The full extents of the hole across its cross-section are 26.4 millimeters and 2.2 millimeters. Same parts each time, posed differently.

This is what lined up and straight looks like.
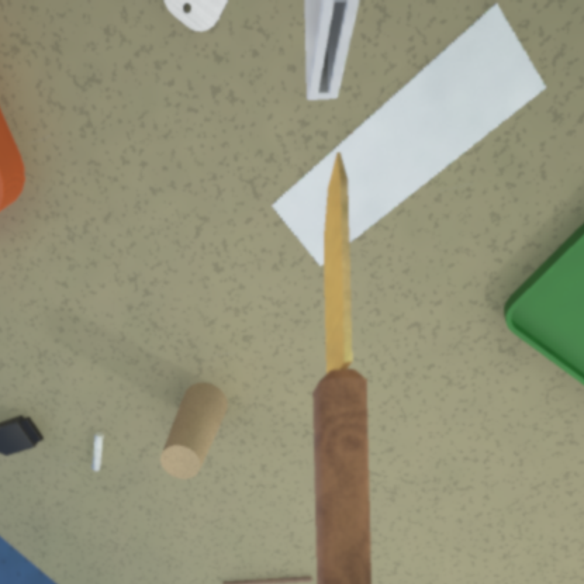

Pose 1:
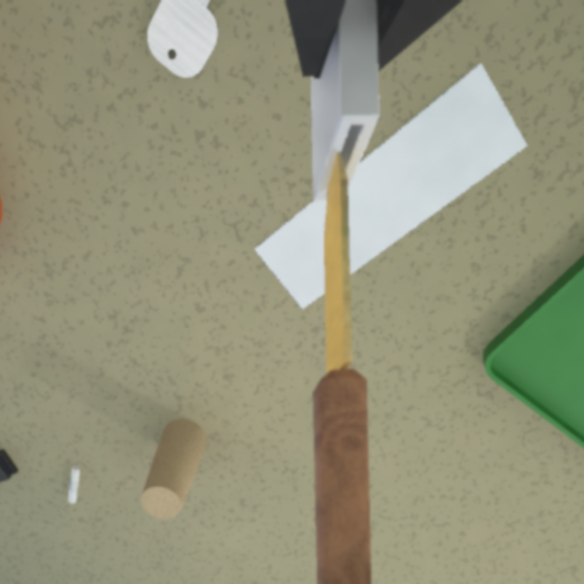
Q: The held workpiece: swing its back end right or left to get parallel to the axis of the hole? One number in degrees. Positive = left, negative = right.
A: 0
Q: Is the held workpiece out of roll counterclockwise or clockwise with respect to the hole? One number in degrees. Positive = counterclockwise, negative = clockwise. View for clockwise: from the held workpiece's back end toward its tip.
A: 3
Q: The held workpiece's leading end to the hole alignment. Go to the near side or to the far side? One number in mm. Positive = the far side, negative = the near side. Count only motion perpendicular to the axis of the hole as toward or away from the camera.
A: -1.8
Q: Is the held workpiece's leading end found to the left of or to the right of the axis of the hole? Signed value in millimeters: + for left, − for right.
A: 1.7
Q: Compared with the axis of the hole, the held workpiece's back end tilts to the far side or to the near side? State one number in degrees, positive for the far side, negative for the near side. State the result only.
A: 0

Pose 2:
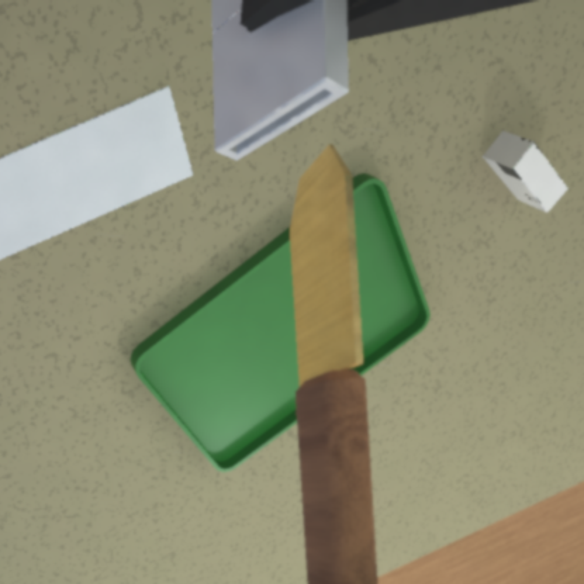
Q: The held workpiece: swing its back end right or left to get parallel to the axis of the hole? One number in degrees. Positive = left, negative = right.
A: 2
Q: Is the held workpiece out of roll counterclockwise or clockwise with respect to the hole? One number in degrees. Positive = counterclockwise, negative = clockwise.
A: 25
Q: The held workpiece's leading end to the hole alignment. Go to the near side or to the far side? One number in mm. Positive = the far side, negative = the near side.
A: 5.4
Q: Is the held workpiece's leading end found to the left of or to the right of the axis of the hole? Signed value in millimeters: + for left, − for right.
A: -7.2
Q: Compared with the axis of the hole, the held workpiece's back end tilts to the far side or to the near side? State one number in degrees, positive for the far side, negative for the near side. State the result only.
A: 3

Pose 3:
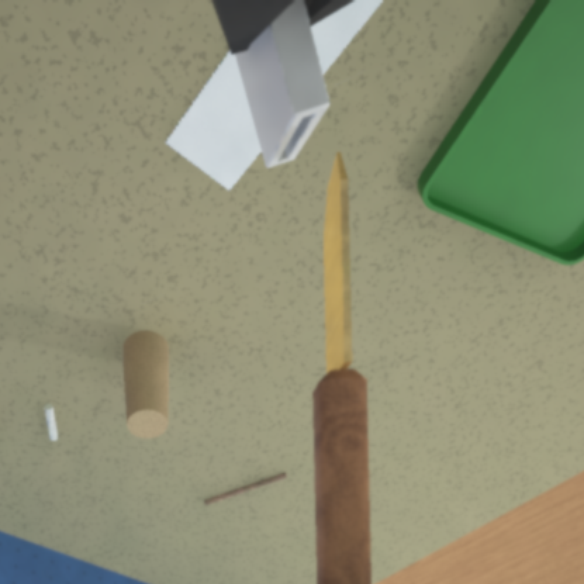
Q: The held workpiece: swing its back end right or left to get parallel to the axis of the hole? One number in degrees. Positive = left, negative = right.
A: -13
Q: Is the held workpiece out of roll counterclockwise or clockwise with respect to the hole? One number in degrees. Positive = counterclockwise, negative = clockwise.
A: 5
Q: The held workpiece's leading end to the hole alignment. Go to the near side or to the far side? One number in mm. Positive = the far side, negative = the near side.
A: -1.8
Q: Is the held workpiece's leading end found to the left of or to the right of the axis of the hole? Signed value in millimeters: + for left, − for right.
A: -5.6
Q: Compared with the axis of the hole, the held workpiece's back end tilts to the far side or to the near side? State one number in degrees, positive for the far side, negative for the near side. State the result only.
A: -17

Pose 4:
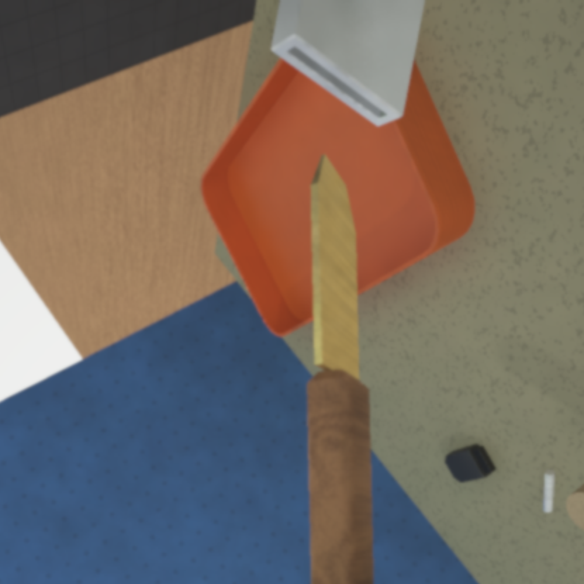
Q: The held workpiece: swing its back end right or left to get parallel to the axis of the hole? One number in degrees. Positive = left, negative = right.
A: 12
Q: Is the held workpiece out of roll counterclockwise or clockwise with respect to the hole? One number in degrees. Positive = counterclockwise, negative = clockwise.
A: -26
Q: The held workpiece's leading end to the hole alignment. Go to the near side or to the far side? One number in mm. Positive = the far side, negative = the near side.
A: -1.0
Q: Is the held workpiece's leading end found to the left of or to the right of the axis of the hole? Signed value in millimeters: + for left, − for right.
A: -2.0
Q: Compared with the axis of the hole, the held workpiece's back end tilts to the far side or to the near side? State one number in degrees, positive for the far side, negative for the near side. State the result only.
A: -1

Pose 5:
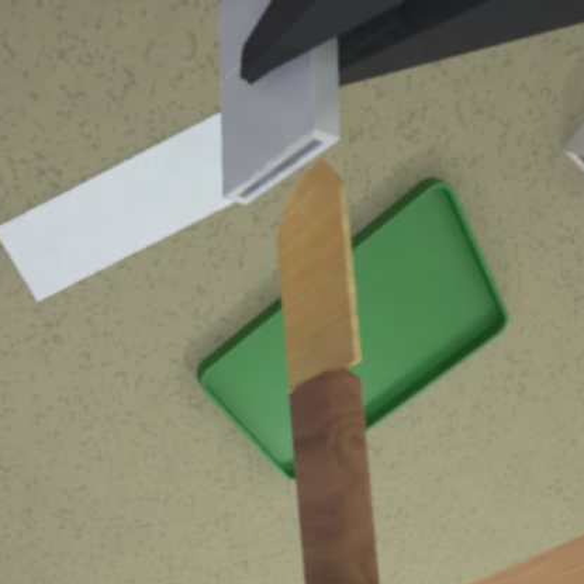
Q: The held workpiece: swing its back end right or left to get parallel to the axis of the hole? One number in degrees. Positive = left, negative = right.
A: 4
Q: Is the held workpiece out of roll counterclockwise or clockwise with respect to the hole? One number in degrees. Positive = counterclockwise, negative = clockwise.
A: 12
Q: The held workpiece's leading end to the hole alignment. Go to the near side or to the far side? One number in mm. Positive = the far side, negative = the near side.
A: 3.9
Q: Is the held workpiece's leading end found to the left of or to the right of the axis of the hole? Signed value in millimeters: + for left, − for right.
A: -5.6
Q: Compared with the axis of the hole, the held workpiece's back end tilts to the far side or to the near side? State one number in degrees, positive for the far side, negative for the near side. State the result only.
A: -1

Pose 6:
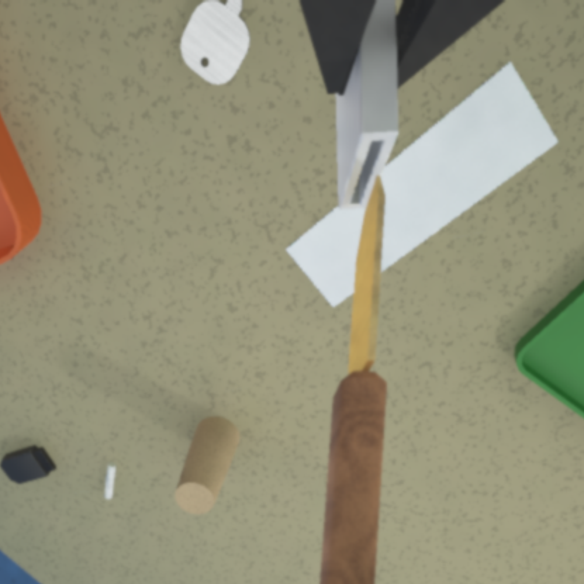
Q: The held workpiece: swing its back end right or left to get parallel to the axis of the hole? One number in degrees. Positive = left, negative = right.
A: -5
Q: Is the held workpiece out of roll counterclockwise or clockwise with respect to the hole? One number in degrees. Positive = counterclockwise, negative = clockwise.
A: 0
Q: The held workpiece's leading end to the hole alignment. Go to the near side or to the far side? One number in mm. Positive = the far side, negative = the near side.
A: -4.1
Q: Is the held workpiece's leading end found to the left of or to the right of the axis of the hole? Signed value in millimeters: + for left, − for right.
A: -1.2
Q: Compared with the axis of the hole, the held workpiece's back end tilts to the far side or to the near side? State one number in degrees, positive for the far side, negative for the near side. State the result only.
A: -8

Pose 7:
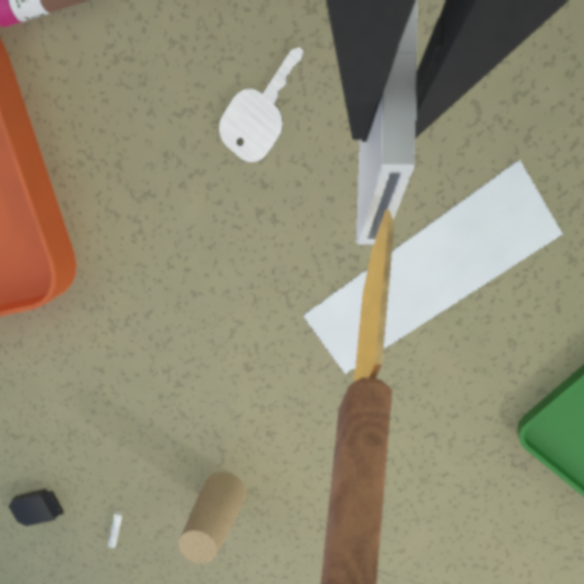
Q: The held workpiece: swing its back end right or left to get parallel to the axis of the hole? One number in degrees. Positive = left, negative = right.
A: -3
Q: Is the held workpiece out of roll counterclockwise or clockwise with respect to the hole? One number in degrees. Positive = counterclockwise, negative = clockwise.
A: -1
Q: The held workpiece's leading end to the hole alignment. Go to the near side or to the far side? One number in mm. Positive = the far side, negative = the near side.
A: -2.6
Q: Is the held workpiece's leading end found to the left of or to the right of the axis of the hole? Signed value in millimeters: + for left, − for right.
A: 0.4
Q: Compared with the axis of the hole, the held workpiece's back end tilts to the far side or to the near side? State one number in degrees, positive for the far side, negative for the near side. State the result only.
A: -9
